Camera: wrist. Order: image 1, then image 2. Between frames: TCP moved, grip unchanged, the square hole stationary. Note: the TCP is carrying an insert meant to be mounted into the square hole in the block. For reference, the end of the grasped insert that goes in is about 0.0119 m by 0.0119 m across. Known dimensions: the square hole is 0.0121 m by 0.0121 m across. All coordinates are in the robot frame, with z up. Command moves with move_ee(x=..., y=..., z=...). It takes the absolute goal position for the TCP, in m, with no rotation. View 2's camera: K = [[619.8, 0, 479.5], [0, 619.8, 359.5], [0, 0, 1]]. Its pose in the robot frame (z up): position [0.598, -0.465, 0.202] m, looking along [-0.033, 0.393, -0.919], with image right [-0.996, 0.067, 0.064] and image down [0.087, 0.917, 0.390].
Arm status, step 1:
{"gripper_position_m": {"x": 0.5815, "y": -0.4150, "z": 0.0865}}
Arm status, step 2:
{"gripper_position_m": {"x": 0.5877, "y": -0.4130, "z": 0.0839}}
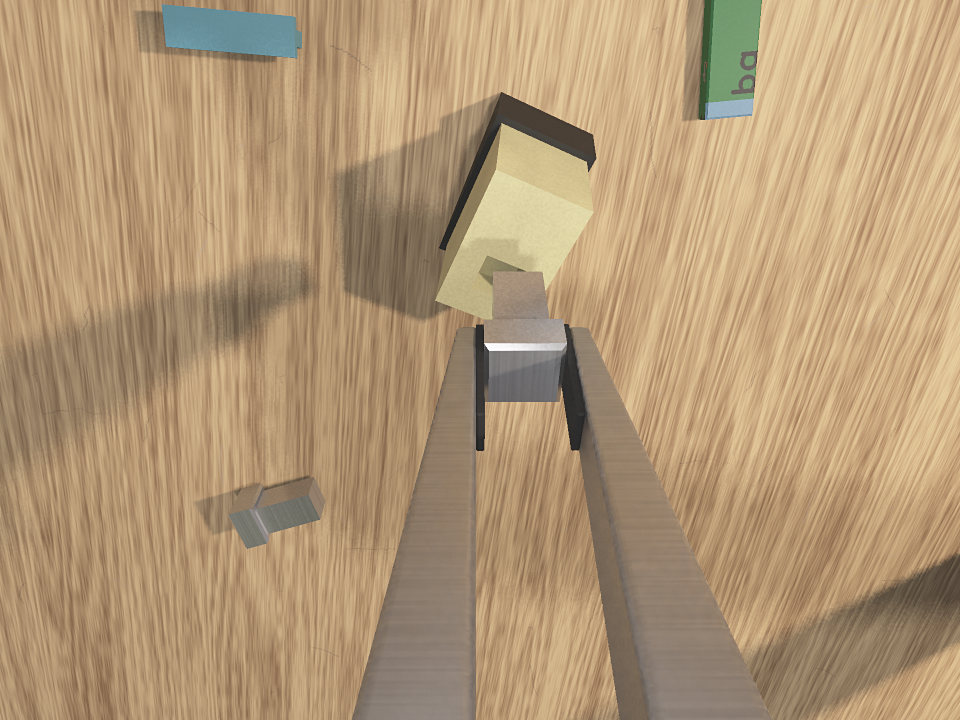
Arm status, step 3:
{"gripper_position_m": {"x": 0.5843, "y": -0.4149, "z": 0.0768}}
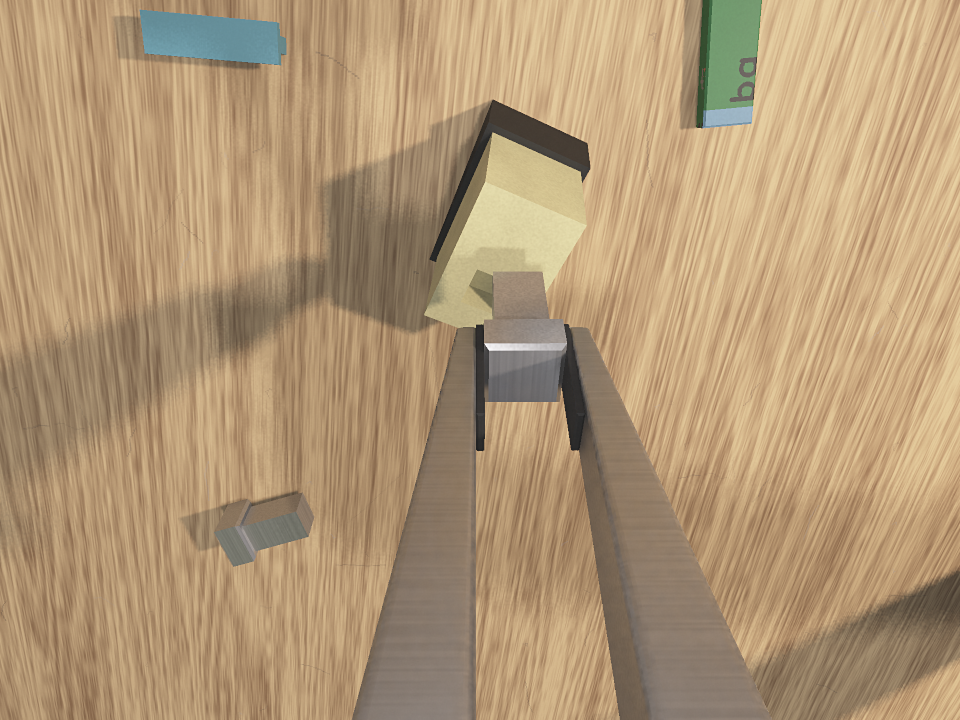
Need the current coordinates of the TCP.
{"x": 0.5843, "y": -0.4149, "z": 0.0768}
